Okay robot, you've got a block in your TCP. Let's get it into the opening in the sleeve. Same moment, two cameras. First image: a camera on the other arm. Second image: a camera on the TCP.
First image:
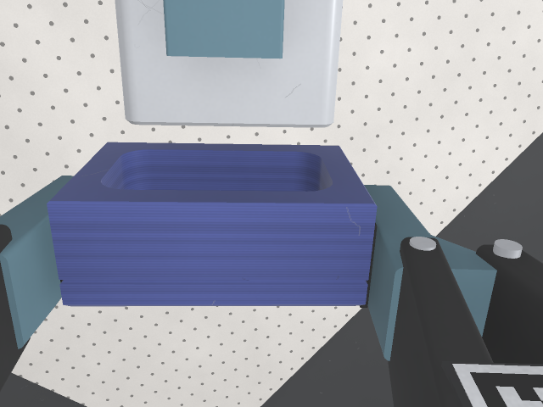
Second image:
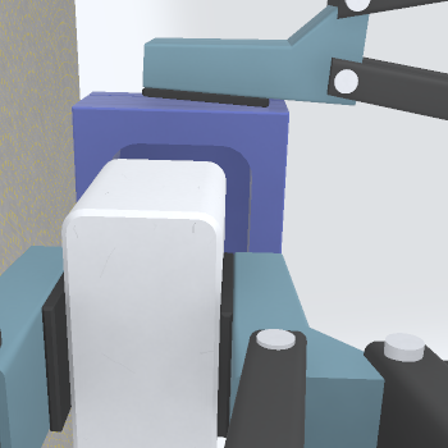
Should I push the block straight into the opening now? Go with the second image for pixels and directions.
Not yet. Shift the block 3 mm right and 2 mm away from the camera. Then slide it straight in.
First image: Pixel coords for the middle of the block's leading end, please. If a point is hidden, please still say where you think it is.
(231, 115)
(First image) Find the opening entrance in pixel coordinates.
(220, 168)
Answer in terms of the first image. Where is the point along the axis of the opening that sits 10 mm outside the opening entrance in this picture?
(219, 125)
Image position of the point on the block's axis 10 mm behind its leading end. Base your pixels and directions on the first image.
(231, 69)
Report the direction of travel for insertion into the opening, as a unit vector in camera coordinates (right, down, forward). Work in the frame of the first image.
[-0.03, 0.92, 0.38]
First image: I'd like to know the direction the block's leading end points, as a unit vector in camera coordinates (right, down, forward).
[-0.03, 0.92, 0.38]
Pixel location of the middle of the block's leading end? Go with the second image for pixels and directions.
(164, 271)
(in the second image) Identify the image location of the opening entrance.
(179, 262)
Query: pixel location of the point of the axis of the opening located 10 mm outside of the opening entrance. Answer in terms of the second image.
(175, 280)
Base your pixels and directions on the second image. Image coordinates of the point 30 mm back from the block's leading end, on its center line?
(146, 340)
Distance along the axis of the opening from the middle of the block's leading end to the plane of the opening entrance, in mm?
12 mm
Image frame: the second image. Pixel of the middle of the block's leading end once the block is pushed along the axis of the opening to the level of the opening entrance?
(169, 250)
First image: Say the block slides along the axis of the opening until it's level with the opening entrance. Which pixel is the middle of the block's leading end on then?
(232, 165)
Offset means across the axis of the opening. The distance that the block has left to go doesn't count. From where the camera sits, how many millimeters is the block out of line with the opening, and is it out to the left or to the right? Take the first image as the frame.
3 mm, to the right
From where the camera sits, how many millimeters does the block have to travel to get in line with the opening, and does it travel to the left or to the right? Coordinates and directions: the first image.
3 mm, to the left
